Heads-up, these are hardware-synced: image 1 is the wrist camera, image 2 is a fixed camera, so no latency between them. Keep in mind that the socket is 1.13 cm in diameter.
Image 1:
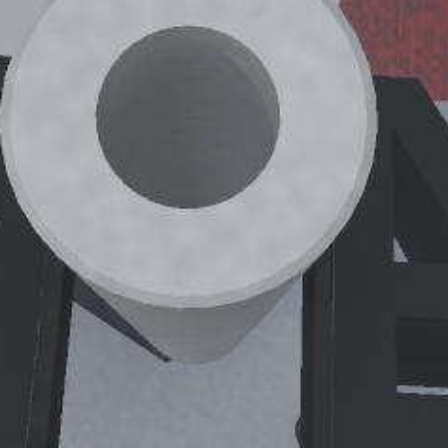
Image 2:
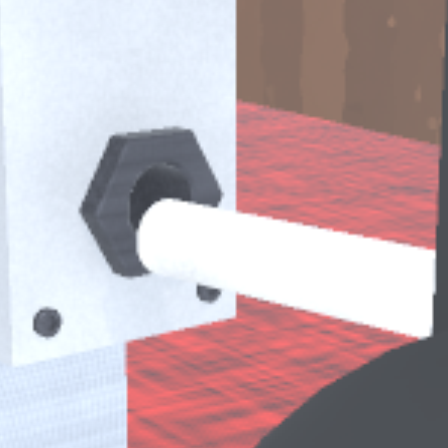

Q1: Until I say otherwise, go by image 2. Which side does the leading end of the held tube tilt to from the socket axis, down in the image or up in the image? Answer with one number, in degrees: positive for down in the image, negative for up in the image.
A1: +2
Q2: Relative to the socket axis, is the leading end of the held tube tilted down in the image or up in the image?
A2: down
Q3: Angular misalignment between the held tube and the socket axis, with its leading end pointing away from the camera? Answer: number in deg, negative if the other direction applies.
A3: -6
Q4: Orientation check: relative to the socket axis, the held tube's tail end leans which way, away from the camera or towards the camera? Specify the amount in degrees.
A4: away, 6 deg
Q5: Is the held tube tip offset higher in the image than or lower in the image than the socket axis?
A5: lower
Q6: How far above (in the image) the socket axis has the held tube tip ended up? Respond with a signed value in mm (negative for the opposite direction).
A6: -4.2
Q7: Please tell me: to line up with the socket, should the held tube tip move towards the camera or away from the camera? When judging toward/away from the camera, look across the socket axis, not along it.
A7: away
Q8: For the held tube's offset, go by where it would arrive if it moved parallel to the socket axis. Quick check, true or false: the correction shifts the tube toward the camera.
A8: False
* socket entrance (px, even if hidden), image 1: (172, 243)
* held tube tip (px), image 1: (195, 306)
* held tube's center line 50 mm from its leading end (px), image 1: (193, 267)
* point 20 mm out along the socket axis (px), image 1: (169, 248)
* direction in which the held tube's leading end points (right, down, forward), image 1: [0.03, 0.11, 0.99]
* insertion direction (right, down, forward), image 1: [0.03, 0.00, 1.00]
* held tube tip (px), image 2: (165, 236)
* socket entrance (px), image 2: (162, 204)
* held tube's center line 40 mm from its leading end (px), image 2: (399, 288)
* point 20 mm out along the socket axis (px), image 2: (256, 228)
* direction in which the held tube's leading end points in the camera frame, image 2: [-0.72, -0.20, 0.67]
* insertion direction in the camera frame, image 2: [-0.64, -0.23, 0.73]
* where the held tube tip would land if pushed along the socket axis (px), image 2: (131, 227)
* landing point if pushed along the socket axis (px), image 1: (195, 302)
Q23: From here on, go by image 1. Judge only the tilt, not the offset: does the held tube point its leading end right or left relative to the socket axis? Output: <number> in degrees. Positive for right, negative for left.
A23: 0
